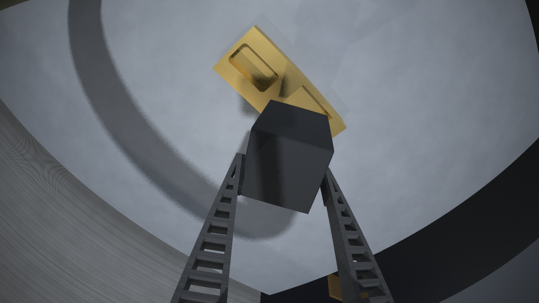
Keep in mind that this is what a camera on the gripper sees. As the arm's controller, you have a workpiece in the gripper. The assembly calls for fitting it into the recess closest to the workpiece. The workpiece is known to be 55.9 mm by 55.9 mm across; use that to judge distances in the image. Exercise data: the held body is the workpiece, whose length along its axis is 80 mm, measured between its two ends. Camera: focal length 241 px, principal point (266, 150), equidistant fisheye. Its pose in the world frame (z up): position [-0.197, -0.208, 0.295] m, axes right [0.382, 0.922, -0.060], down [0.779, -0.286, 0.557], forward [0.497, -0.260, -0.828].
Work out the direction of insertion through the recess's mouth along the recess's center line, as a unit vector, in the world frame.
[0.00, 0.00, -1.00]
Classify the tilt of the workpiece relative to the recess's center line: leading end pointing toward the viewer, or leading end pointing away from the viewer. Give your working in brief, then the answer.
Leading end at (291, 133)
50 mm back along its center line: (286, 156)
If it were straight, that would be at (293, 163)
The difference has a component of 7.5 px toward the viewer
At about 1.01 px/mm, that's 7.5 / 1.01 = 7.4 mm
Its rear end leans asin(7.4 / 50) = 9° that way, so its leading end points away from the viewer
=> away
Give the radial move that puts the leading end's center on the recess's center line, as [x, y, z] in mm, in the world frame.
[15.0, 8.3, 0.0]
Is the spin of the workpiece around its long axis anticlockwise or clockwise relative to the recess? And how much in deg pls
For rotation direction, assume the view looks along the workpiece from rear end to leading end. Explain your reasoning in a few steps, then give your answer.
Across its leading end, its midline runs from (265, 125) to (317, 140)
Matched to the recess, that would run from (273, 113) to (308, 152)
So it's rolled about 34° anticlockwise
=> 34° anticlockwise
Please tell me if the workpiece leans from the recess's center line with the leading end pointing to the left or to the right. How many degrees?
5° right
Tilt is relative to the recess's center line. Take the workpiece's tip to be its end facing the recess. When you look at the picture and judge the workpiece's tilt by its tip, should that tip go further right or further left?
The tip should go further left.
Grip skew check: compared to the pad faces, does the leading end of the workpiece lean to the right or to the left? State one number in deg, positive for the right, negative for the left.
12
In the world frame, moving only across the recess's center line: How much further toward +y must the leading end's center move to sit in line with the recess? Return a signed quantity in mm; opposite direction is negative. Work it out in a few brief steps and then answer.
Move to the right ≈ 11.7 mm, along [0.24, 0.97, 0.00]
Move away from the viewer ≈ 12.6 mm, along [0.97, -0.24, 0.00]
y: 11.7 × 0.97 + 12.6 × -0.24 = 8.3 mm
=> 8.3
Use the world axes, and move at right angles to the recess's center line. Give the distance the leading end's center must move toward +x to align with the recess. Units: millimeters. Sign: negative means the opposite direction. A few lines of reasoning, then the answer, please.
Move to the right ≈ 11.7 mm, along [0.24, 0.97, 0.00]
Move away from the viewer ≈ 12.6 mm, along [0.97, -0.24, 0.00]
x: 11.7 × 0.24 + 12.6 × 0.97 = 15.0 mm
=> 15.0
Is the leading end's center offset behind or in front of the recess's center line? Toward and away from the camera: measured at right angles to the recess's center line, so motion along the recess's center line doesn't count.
in front
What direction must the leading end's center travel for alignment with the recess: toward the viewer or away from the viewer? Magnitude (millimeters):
12.6 mm away
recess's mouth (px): (300, 115)
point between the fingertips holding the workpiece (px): (283, 165)
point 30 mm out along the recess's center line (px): (302, 127)
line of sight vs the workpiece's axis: 22°
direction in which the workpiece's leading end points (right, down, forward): [0.17, -0.43, 0.88]
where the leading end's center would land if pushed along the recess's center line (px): (290, 107)
